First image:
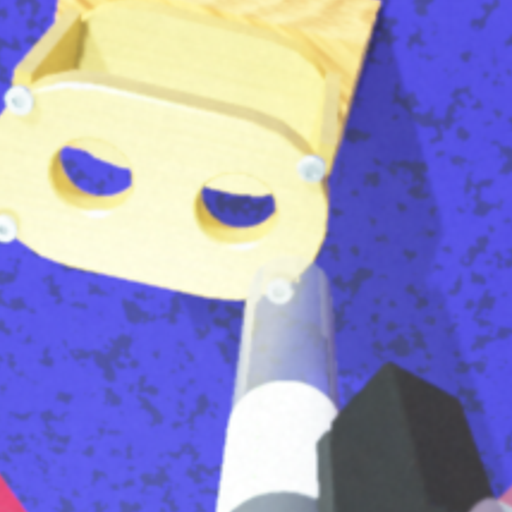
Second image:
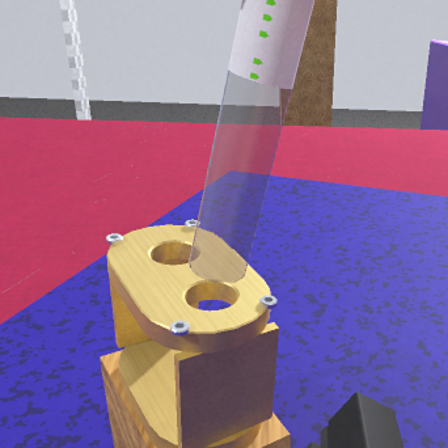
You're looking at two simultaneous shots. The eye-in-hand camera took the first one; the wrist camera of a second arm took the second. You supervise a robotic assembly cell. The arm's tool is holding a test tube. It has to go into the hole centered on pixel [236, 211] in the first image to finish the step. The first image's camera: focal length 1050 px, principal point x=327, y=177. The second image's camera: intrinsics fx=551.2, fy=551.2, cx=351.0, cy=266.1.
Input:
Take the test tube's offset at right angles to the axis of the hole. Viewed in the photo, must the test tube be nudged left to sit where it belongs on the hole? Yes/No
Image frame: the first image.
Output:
Yes
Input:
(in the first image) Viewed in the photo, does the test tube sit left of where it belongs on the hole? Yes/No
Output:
No
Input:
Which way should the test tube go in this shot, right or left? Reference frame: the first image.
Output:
It should go left.
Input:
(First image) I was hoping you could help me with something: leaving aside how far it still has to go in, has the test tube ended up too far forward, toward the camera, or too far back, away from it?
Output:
back
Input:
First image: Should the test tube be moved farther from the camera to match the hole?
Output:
No
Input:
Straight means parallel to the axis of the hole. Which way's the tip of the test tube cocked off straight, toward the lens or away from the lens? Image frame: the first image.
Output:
Away
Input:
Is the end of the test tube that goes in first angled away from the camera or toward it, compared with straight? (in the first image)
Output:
away
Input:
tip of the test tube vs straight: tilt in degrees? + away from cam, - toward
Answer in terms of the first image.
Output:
+12°
